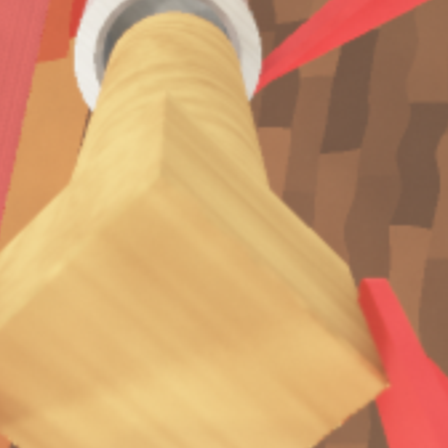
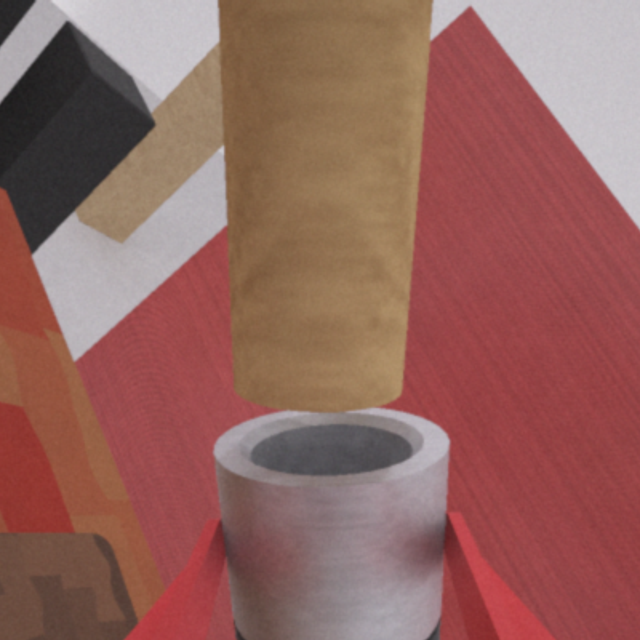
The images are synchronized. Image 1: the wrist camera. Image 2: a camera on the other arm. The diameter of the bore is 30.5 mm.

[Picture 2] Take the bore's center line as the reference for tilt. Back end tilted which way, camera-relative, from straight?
Toward the camera.
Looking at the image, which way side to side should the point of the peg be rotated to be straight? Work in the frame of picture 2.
Right
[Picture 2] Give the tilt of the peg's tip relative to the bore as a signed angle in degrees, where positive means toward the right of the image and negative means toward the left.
-3°
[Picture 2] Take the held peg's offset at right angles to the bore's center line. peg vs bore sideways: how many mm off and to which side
2.0 mm, left
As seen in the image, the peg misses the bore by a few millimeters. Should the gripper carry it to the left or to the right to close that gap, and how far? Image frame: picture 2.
To the right, 2.0 mm
